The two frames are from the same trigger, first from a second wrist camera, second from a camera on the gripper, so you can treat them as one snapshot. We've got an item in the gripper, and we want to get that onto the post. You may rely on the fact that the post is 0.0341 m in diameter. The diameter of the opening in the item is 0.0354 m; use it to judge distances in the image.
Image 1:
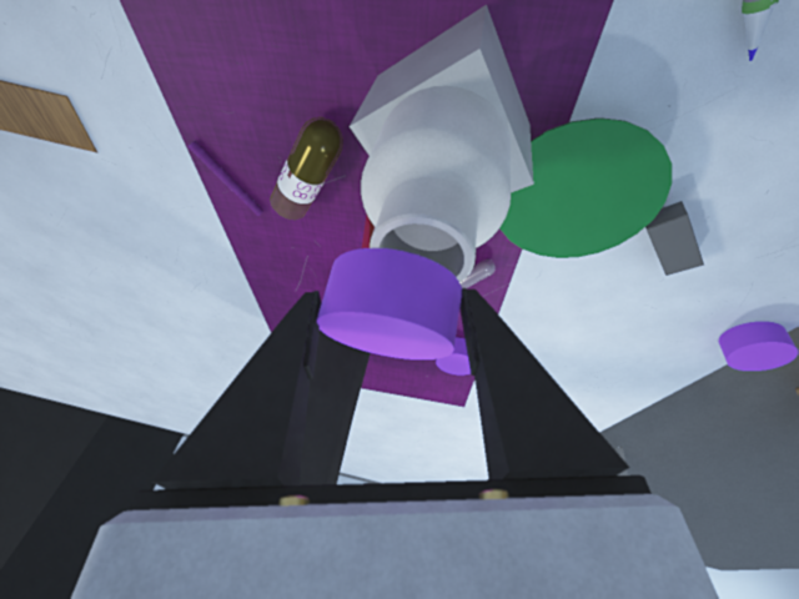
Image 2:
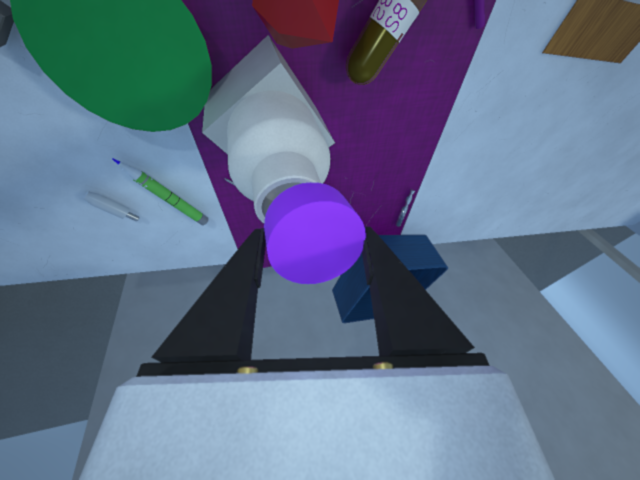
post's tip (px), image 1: (420, 258)
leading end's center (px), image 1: (396, 282)
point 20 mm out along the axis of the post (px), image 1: (410, 306)
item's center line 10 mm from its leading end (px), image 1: (390, 312)
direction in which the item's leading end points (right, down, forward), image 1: [0.19, -0.91, 0.38]
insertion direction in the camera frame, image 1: [0.18, -0.76, 0.62]
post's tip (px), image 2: (291, 206)
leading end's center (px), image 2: (308, 223)
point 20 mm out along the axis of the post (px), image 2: (299, 238)
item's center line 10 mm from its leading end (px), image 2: (313, 235)
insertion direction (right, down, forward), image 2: [-0.24, -0.75, 0.62]
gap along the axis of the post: 12.1 mm
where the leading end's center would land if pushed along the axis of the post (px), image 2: (303, 205)
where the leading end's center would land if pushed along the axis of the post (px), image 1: (403, 254)
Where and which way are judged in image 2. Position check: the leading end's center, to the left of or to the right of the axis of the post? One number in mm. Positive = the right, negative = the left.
+5.4
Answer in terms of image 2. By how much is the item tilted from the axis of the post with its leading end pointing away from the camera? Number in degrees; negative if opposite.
+16
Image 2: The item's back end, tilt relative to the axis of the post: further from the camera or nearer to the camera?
nearer
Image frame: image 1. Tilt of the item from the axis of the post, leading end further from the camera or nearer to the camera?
nearer
